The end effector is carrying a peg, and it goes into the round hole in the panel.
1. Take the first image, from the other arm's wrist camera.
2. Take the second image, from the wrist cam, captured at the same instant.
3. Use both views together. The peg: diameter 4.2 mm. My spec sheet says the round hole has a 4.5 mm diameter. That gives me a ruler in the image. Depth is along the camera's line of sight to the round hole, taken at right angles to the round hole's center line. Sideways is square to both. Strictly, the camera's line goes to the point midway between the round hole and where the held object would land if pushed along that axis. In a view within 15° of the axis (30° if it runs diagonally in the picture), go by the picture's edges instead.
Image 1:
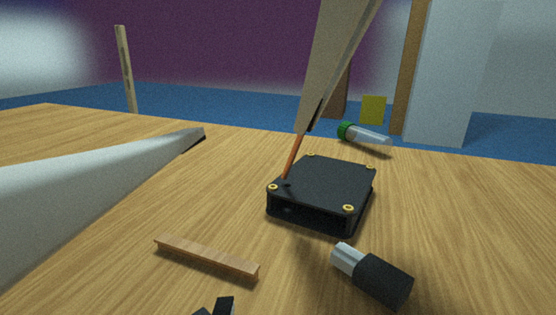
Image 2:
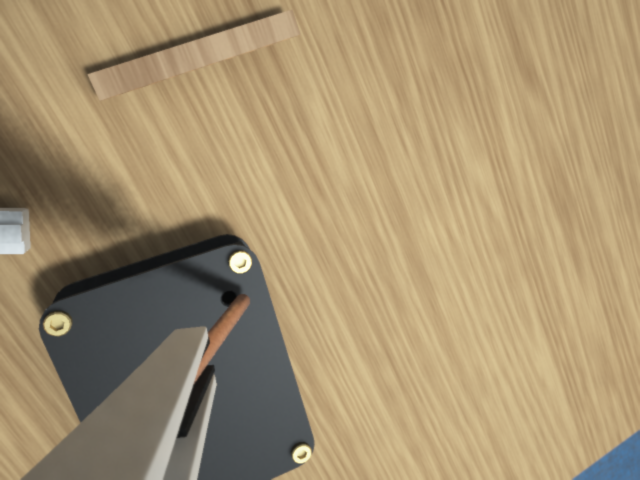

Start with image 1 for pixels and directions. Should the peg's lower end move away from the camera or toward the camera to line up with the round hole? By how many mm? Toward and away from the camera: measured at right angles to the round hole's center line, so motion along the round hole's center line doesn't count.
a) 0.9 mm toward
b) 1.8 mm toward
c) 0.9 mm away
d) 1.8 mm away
b
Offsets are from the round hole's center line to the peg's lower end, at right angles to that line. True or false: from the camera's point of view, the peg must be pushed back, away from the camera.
False
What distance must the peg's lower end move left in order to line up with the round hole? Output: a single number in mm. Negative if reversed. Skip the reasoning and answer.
-2.9
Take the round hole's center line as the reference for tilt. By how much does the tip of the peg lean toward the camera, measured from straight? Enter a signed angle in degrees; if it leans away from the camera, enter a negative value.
-15.4°
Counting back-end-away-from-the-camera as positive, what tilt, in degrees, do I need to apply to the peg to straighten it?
15.4 degrees
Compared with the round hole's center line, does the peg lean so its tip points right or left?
left
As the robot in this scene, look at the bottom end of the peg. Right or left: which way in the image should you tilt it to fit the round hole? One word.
right
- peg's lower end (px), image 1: (283, 177)
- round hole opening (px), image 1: (287, 185)
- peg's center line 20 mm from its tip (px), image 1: (292, 155)
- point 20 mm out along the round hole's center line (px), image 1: (289, 158)
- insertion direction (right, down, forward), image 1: [-0.04, 0.92, 0.38]
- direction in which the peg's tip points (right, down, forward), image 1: [-0.28, 0.75, 0.59]
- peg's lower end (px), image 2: (243, 300)
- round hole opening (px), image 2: (229, 298)
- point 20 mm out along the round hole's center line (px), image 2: (238, 322)
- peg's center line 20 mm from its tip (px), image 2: (225, 324)
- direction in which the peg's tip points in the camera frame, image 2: [0.06, -0.17, 0.98]
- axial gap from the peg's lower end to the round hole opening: 4.7 mm
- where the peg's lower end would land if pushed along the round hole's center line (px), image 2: (240, 296)
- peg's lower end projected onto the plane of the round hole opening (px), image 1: (283, 183)
